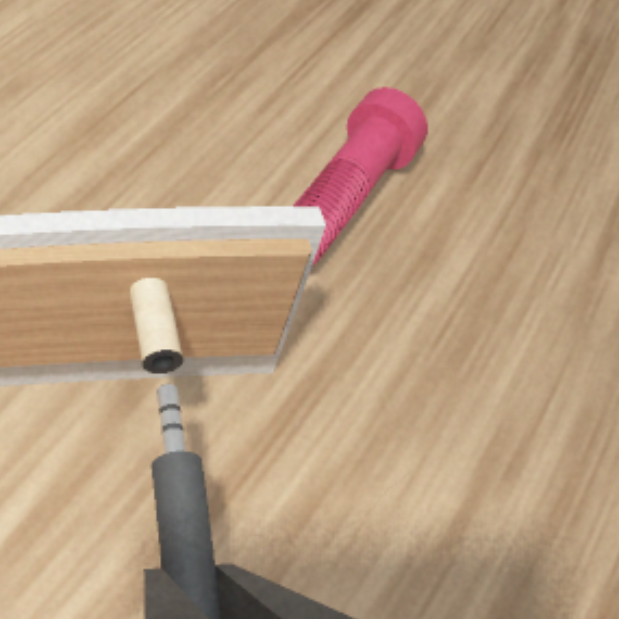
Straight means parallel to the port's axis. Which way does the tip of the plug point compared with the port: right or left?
Right
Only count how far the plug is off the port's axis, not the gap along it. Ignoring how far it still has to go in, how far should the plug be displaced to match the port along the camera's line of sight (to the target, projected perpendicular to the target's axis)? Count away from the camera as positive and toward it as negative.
-2.6 mm
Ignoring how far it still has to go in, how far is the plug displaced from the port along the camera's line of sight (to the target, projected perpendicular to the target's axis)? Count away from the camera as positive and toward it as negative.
+2.6 mm
